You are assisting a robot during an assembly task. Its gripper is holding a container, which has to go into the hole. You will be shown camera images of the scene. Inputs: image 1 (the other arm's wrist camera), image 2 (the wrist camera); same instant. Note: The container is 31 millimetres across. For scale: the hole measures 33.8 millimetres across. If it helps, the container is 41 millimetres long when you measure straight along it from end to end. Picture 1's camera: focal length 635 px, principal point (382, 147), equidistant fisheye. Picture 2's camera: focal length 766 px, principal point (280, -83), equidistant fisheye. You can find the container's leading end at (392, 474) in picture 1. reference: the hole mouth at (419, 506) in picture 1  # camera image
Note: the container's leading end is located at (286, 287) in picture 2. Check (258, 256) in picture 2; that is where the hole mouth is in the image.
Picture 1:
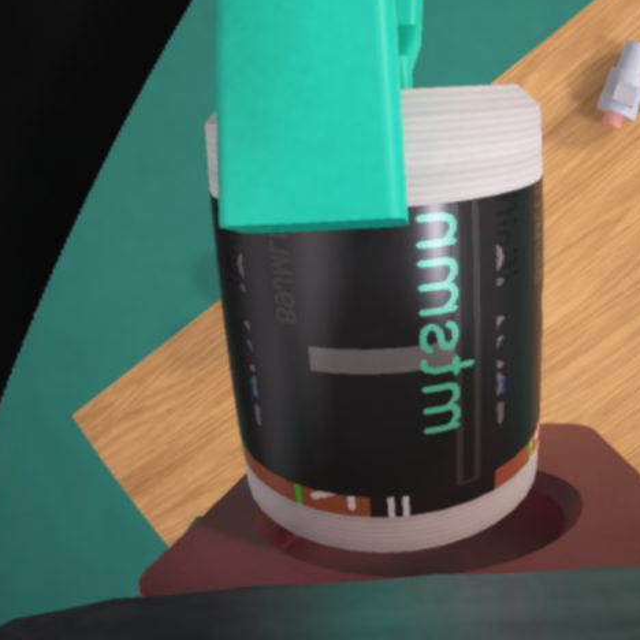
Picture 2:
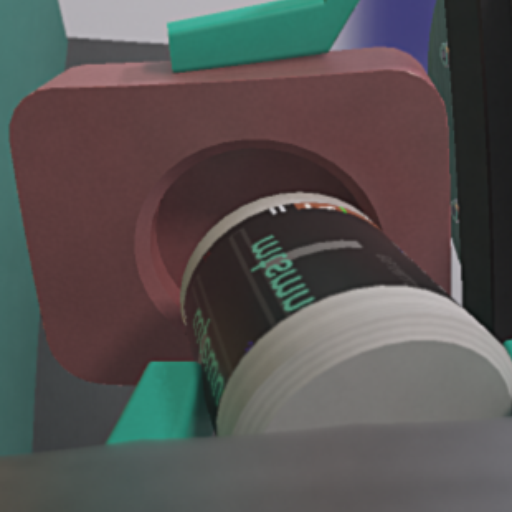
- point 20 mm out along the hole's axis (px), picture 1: (411, 342)
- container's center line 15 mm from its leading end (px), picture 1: (385, 352)
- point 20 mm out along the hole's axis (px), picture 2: (245, 324)
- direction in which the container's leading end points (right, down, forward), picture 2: [-0.24, 0.03, 0.97]
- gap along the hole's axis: 6 mm
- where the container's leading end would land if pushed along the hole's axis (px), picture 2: (288, 270)
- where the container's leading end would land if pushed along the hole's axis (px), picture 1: (394, 519)

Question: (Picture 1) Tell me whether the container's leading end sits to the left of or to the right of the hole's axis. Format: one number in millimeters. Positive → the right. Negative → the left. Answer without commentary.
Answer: -3

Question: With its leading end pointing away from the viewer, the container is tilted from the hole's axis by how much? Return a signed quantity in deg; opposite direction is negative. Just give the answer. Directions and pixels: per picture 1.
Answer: 17

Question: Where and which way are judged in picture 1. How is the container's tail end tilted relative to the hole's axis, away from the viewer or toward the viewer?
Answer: toward

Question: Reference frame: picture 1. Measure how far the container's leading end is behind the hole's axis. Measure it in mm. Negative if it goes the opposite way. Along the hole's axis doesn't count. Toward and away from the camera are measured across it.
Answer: -4

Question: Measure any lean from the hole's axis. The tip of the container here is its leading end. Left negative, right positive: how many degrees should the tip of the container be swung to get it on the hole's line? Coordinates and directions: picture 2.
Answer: 16°

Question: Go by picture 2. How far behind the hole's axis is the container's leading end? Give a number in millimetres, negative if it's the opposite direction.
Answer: 2

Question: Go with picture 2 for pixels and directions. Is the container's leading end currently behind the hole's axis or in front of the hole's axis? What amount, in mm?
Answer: 2 mm behind
